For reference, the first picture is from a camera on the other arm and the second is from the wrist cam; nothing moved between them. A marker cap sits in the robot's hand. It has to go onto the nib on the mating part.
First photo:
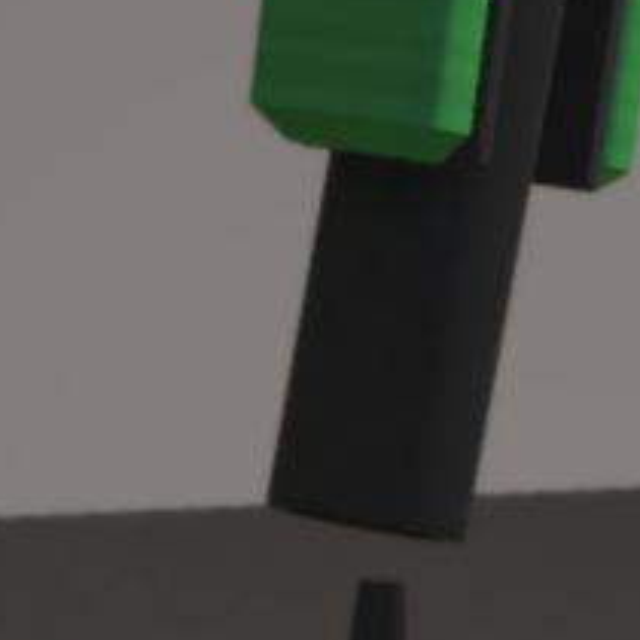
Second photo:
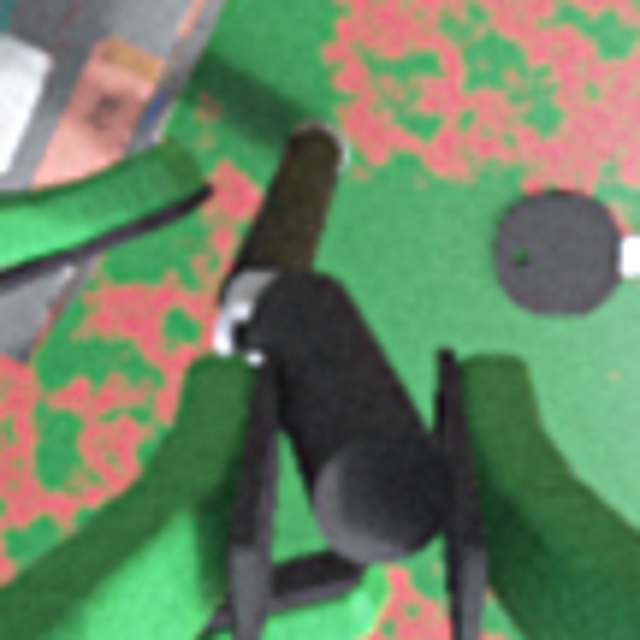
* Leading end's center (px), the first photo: x=365, y=524
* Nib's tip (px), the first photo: x=382, y=578
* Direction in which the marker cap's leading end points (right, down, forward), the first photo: [-0.18, 0.98, 0.01]
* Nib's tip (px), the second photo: x=238, y=357
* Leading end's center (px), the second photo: x=302, y=320
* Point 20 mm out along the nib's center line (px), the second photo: x=215, y=418
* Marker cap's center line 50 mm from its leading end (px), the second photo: x=386, y=498
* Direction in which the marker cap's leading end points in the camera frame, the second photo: [-0.19, -0.38, 0.91]
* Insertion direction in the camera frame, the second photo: [0.06, -0.38, 0.92]
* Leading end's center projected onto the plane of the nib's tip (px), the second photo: x=303, y=316
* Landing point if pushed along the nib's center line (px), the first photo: x=363, y=549
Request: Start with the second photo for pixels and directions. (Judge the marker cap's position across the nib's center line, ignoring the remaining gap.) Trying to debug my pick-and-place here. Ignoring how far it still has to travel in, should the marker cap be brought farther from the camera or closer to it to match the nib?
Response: Farther
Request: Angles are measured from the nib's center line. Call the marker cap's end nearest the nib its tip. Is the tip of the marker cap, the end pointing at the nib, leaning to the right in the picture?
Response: No
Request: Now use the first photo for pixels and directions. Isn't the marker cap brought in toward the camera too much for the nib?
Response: No
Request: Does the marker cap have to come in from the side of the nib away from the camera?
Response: Yes
